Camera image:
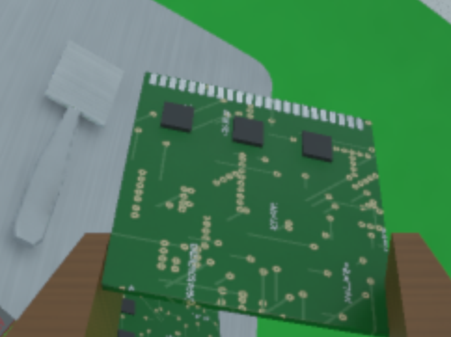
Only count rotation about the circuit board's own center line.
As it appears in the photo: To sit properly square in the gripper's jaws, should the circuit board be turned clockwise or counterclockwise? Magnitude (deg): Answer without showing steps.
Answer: counterclockwise, 16 degrees
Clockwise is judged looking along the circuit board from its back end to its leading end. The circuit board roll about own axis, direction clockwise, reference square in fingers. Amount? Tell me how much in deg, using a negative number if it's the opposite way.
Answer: 16
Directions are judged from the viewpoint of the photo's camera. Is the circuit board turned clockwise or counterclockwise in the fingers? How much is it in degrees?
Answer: clockwise, 16 degrees
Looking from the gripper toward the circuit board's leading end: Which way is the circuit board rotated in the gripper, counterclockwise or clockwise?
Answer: clockwise
